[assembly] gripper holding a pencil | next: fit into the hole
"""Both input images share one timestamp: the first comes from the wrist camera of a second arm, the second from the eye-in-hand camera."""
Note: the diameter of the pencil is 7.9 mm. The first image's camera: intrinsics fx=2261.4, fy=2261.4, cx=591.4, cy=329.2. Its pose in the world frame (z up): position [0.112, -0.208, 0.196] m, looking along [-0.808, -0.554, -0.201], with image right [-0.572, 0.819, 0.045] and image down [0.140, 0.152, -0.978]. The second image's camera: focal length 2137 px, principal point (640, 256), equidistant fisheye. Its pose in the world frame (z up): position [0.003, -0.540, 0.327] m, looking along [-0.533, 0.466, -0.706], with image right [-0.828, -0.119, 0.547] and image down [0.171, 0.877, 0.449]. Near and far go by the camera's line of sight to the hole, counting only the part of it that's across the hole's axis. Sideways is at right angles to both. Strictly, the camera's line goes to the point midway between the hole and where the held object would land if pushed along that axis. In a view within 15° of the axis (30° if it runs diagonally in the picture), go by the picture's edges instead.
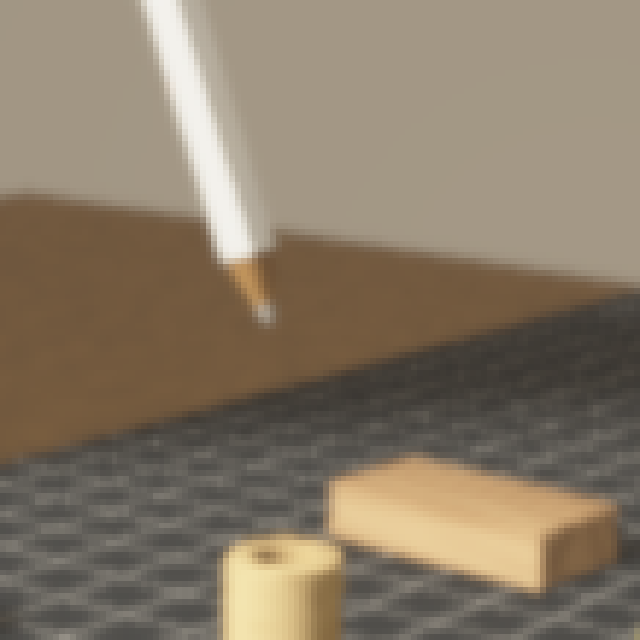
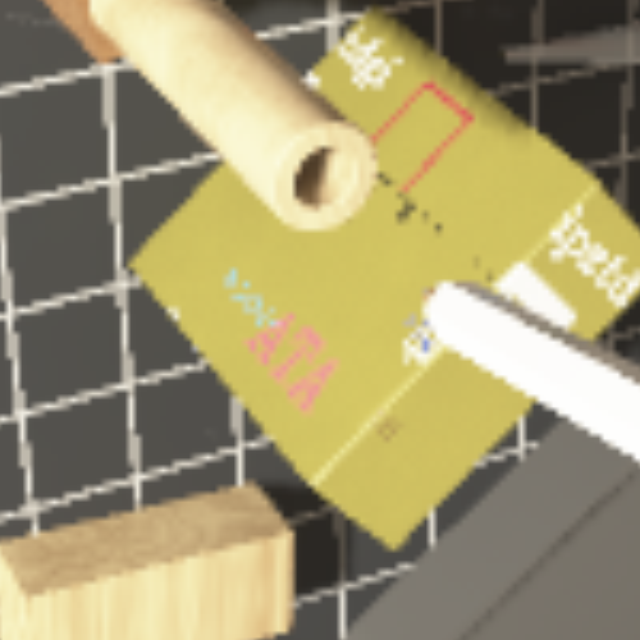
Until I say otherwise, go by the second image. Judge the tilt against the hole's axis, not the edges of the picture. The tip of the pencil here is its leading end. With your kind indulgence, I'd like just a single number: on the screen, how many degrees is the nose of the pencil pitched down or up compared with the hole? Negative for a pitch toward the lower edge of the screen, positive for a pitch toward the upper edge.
-6°
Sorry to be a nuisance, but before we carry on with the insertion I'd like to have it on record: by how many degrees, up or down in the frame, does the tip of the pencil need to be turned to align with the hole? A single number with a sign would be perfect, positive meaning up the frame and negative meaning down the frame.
+6°
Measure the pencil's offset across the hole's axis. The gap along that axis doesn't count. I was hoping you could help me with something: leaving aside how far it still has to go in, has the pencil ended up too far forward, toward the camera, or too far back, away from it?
forward
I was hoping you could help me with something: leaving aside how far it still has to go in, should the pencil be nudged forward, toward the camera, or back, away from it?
back
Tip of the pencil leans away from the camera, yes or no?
Yes
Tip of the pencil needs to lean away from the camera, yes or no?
No
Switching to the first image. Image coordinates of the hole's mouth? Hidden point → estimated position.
(285, 554)
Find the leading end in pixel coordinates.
(269, 322)
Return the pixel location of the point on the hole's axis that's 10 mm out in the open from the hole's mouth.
(286, 485)
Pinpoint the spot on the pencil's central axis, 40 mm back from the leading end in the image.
(183, 35)
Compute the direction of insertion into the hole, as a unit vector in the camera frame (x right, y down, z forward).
[-0.05, 0.98, 0.20]
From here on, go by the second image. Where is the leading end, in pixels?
(425, 292)
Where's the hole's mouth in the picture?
(326, 178)
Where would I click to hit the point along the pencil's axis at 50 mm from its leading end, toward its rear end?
(607, 394)
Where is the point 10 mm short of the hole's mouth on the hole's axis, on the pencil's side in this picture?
(359, 211)
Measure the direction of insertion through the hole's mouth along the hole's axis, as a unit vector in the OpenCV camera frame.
[-0.55, -0.45, 0.71]
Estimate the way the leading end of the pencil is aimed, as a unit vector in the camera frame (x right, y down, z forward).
[-0.45, -0.19, 0.87]
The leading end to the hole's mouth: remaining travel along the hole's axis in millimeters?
33 mm
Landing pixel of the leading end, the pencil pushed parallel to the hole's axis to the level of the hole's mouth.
(306, 176)
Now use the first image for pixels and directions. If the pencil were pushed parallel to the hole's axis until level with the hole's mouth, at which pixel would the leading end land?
(265, 557)
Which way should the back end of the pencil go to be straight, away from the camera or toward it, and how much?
Toward the camera, 7 degrees.
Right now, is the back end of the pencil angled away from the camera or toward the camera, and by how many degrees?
Away from the camera, 7 degrees
